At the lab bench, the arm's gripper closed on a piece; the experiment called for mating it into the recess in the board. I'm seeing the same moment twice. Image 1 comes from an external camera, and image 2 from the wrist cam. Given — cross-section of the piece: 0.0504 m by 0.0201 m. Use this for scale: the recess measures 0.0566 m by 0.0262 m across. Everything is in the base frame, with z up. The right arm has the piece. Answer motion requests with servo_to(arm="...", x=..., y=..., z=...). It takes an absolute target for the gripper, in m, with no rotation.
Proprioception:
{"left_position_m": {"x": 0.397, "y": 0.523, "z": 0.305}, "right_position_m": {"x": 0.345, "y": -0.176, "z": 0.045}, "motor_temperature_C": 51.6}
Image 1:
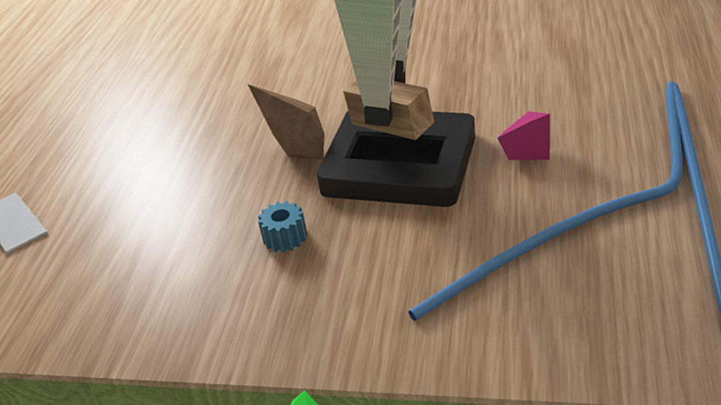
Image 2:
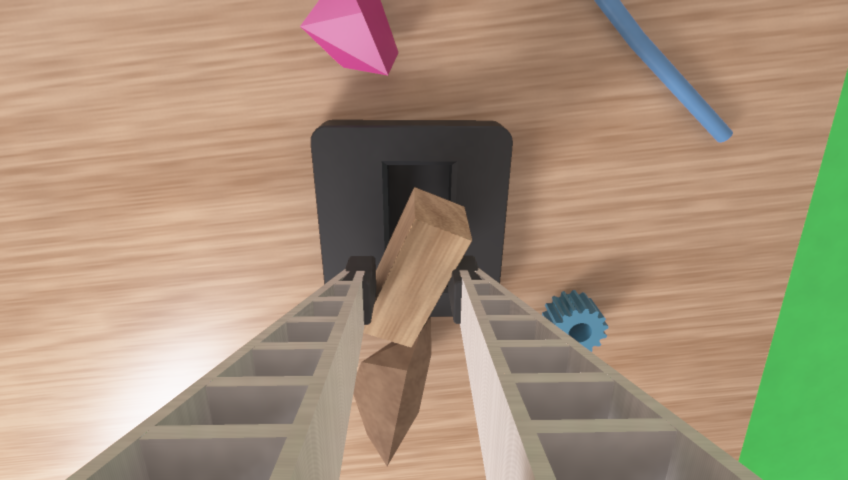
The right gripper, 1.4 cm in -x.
servo_to(arm="right", x=0.331, y=-0.176, z=0.045)
